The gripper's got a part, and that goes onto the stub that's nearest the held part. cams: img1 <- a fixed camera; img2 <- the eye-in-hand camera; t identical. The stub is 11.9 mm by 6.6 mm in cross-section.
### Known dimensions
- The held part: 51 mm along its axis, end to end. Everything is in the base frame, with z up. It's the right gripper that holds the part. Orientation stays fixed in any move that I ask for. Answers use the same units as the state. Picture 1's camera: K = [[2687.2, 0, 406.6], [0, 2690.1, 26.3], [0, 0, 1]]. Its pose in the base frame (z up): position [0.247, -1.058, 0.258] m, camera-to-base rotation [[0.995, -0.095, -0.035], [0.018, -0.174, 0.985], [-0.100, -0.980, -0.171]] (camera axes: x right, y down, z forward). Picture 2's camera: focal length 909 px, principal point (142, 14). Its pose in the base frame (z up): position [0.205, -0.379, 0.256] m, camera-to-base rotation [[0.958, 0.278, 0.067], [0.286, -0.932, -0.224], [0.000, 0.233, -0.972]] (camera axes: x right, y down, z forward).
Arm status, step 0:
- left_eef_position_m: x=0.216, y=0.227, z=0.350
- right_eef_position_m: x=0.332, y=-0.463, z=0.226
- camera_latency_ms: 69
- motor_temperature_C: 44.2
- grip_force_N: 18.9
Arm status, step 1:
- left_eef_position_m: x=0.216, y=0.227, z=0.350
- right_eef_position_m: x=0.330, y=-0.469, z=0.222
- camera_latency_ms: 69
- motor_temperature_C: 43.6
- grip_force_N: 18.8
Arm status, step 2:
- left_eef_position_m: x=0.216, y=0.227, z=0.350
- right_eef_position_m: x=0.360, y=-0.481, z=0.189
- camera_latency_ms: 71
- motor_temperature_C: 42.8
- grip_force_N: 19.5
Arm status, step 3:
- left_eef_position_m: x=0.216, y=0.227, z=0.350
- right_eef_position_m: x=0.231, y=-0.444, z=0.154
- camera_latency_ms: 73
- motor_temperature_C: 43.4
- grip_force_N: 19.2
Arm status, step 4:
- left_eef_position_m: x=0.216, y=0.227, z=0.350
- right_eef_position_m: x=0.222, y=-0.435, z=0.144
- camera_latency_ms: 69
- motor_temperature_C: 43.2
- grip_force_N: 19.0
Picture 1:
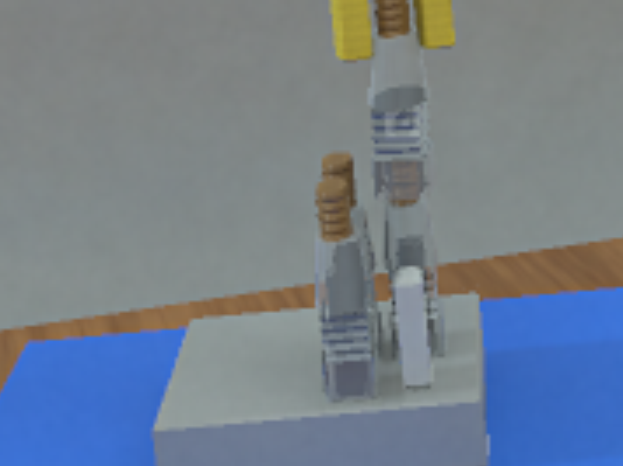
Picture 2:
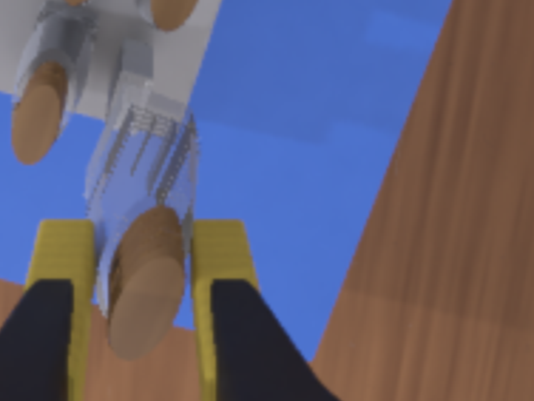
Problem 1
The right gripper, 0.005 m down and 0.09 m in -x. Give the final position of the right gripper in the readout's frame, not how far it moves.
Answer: x=0.132, y=-0.435, z=0.139
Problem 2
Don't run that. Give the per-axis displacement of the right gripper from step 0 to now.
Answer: x=-0.110, y=0.028, z=-0.082
